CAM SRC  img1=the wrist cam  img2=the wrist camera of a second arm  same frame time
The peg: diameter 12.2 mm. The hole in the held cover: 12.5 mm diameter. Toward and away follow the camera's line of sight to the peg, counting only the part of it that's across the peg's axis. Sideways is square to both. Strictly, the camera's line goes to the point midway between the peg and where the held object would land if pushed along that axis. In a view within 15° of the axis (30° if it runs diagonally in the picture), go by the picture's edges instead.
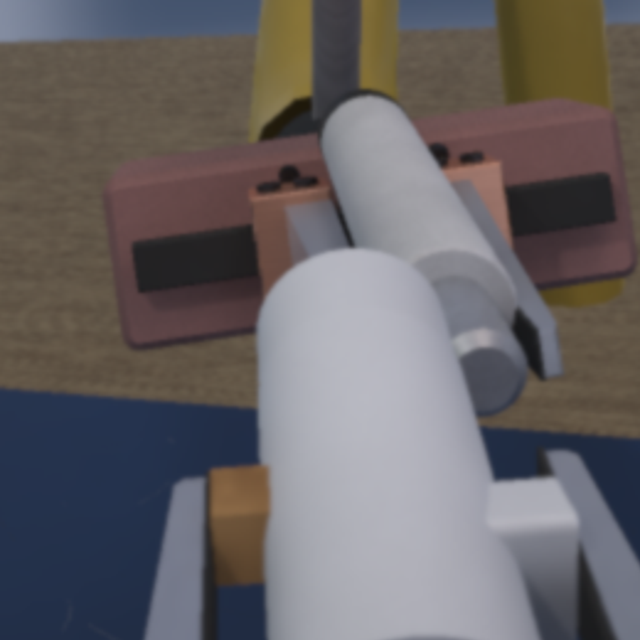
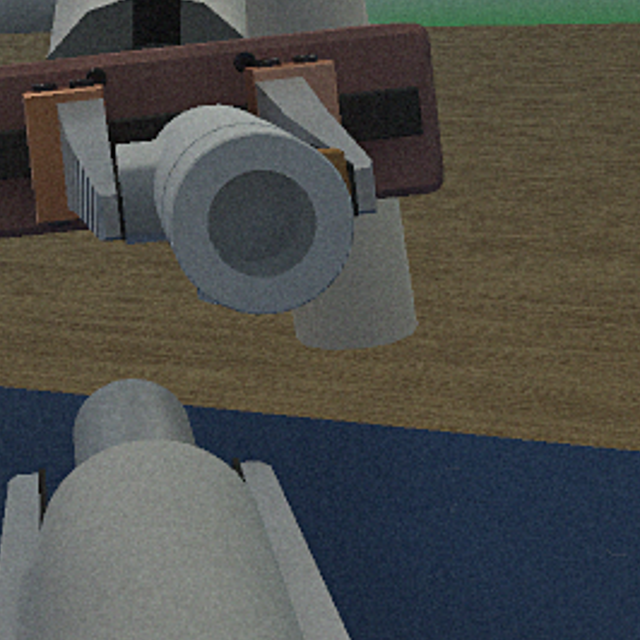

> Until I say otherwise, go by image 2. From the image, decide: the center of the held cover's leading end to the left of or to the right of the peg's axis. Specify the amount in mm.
21.1 mm right
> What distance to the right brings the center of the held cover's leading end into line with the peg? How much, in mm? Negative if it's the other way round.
-21.1
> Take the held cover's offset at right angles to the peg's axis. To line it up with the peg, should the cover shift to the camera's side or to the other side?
the other side
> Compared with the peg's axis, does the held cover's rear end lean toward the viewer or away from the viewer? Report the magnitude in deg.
10° away
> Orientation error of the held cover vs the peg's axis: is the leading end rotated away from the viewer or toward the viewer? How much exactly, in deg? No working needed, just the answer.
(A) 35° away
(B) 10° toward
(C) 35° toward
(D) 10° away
B
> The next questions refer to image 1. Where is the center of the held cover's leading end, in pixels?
(350, 329)
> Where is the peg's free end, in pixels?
(484, 379)
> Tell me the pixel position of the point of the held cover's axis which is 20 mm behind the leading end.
(369, 445)
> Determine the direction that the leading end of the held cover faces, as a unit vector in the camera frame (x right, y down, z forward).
[-0.03, -0.33, 0.94]
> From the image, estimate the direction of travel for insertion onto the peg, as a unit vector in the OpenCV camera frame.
[-0.06, -0.16, 0.99]
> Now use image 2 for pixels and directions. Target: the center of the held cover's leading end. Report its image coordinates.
(261, 223)
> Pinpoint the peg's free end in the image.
(130, 426)
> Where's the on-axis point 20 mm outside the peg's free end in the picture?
(116, 349)
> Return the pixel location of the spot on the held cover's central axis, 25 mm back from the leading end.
(236, 196)
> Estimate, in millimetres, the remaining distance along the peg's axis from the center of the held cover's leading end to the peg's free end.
15.4 mm
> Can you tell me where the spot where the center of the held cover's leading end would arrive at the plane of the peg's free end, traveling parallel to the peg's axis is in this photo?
(289, 269)
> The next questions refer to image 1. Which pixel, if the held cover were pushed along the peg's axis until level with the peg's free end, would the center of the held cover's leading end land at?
(335, 278)
